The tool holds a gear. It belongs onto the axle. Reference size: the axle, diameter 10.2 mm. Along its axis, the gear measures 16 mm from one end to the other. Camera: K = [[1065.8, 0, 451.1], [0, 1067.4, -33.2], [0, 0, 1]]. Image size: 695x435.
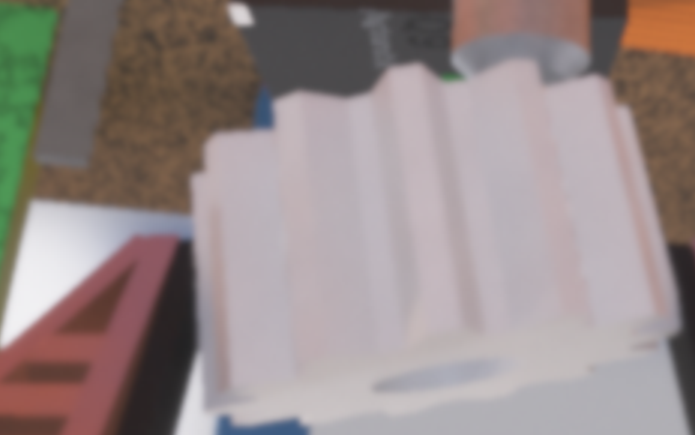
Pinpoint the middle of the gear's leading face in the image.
(414, 153)

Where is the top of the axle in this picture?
(520, 82)

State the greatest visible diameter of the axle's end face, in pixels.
92 px

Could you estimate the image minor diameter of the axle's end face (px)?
33 px

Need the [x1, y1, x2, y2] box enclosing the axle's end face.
[474, 65, 565, 98]

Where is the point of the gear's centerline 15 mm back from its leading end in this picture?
(446, 363)

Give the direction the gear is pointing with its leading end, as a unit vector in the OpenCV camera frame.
[-0.16, -0.86, 0.48]

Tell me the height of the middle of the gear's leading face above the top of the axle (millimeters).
4.5 mm

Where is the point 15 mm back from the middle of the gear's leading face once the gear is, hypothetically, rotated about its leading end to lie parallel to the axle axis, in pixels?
(402, 367)

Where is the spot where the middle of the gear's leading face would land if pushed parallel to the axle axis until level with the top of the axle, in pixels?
(417, 96)

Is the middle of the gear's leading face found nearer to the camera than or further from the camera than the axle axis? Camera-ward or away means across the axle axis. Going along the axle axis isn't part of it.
further

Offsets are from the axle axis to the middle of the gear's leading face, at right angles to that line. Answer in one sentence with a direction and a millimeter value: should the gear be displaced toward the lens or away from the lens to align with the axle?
It should be displaced 3.7 mm toward the lens.

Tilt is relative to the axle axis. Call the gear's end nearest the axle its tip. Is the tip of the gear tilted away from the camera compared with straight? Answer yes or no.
yes

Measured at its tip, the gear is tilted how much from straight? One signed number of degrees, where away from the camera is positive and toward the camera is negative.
+2.0°

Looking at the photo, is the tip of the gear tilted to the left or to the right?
To the left.

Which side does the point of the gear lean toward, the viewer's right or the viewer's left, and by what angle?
The viewer's left, 11.5°

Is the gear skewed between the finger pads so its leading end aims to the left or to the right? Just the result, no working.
left

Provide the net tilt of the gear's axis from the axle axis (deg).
11.7 deg
